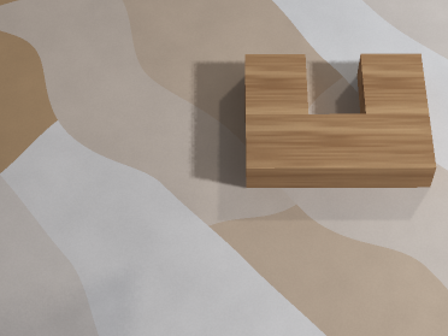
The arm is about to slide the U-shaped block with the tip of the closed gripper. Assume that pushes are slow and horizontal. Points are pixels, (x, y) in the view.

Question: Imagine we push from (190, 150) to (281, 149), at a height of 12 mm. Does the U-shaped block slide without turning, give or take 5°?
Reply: No.
